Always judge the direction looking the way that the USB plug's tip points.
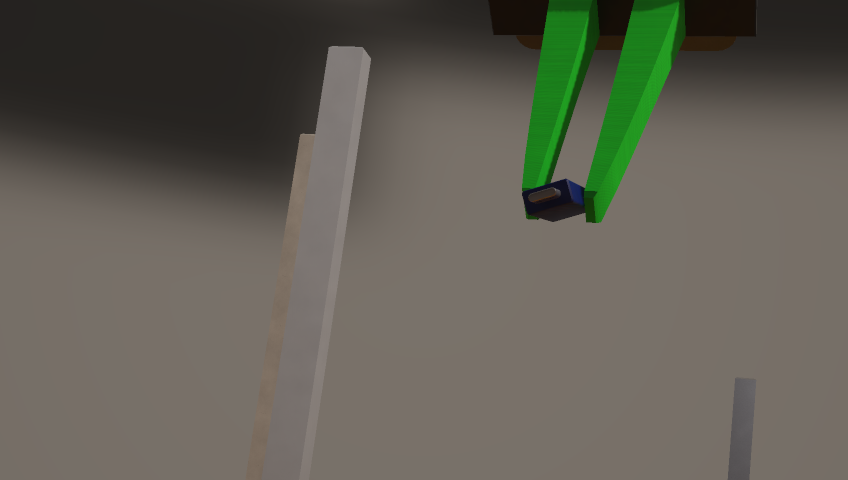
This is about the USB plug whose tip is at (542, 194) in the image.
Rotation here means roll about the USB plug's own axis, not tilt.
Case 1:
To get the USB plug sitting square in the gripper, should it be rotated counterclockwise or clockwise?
Counterclockwise
